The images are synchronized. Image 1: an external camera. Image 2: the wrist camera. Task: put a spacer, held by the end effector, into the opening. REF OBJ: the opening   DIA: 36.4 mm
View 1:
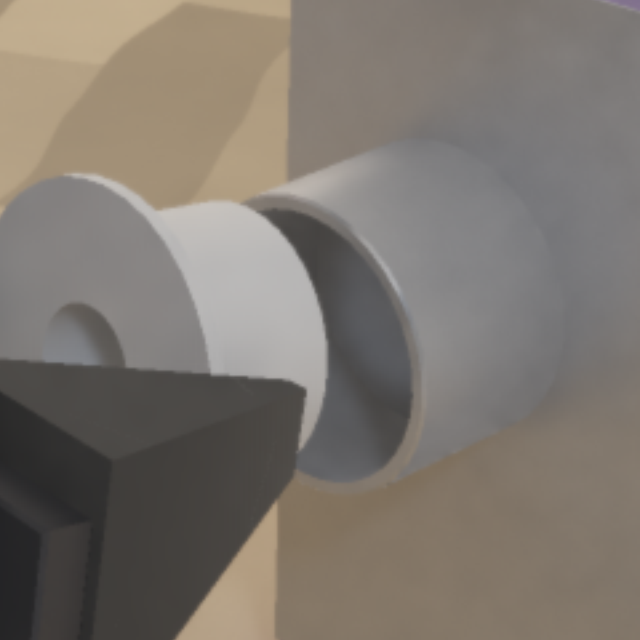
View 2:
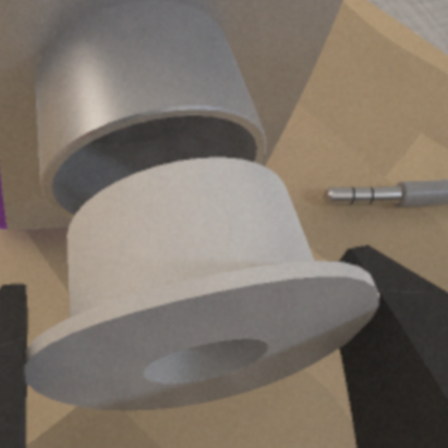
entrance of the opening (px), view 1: [305, 347]
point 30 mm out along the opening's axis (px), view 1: [125, 425]
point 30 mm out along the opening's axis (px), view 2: [189, 341]
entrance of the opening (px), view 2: [156, 178]
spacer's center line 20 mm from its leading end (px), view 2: [203, 346]
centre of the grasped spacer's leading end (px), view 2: [180, 229]
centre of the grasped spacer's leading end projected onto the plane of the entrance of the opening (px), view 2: [164, 160]
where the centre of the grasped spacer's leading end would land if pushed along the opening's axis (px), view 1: [308, 306]
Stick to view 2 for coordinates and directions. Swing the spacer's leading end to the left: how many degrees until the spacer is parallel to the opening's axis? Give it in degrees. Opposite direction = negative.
1
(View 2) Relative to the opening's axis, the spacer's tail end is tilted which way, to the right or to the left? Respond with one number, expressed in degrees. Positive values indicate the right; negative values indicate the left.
-1
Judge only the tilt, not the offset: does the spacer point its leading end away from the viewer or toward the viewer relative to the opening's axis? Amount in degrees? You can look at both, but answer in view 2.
away, 9 deg
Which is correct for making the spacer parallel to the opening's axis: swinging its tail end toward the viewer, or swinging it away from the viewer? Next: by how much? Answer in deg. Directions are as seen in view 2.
away, 9 deg
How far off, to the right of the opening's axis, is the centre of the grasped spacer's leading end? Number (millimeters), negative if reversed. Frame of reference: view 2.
2
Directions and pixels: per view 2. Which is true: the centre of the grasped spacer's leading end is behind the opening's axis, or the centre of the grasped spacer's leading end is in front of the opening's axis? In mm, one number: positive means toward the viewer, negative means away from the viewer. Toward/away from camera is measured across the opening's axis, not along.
6
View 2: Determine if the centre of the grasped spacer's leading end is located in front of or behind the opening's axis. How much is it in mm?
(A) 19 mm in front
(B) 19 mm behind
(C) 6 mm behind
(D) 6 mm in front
D
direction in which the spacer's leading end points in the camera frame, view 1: [0.84, -0.19, 0.50]
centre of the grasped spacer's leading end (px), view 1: [230, 339]
